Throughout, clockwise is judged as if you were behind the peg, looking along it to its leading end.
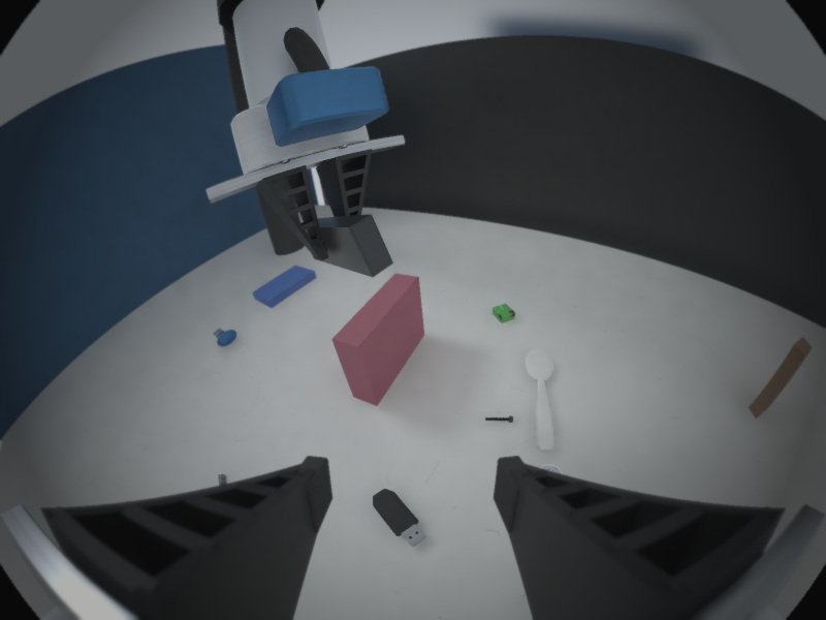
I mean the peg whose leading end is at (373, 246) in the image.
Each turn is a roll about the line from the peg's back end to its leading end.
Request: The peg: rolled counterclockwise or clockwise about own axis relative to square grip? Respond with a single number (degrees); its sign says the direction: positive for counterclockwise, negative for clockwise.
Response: -10
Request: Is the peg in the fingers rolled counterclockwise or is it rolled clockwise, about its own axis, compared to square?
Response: clockwise
